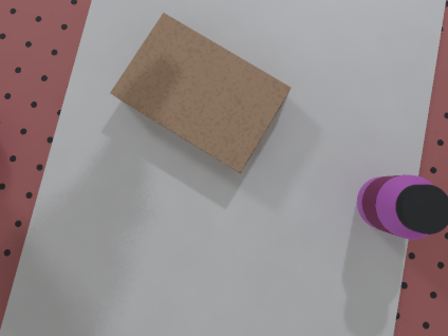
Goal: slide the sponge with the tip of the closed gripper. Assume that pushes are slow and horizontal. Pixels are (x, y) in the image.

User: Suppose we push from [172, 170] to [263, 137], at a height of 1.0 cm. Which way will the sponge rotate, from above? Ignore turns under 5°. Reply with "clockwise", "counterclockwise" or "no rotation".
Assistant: counterclockwise
